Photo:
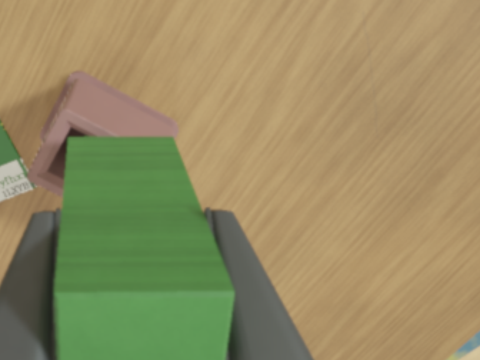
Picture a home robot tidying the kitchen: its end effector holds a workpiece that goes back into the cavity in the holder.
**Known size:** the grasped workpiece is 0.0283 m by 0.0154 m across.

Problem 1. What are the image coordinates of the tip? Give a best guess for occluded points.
(120, 161)
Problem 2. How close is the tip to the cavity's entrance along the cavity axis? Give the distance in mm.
8.0 mm
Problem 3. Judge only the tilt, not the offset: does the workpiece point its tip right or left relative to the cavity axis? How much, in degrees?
Left, 5 deg
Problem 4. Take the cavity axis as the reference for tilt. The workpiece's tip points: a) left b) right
a
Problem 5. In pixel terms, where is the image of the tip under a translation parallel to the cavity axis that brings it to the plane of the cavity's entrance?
(121, 149)
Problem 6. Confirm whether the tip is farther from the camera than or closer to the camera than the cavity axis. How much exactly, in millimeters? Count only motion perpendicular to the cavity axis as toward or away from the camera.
Closer, 8.7 mm
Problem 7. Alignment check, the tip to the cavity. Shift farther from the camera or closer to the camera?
Farther
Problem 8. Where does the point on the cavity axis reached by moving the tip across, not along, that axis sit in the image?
(99, 186)
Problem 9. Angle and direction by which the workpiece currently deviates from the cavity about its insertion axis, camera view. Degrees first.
28° counterclockwise
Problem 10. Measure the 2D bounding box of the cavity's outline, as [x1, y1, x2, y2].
[45, 129, 158, 216]
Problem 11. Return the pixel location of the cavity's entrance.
(101, 174)
